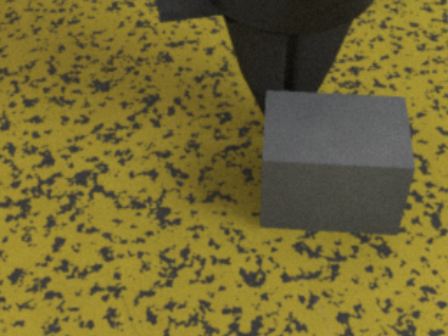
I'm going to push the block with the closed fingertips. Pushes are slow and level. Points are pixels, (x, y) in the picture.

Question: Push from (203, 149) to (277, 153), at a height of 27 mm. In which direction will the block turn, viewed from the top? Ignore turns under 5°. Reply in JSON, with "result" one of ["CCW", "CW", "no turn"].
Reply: {"result": "no turn"}
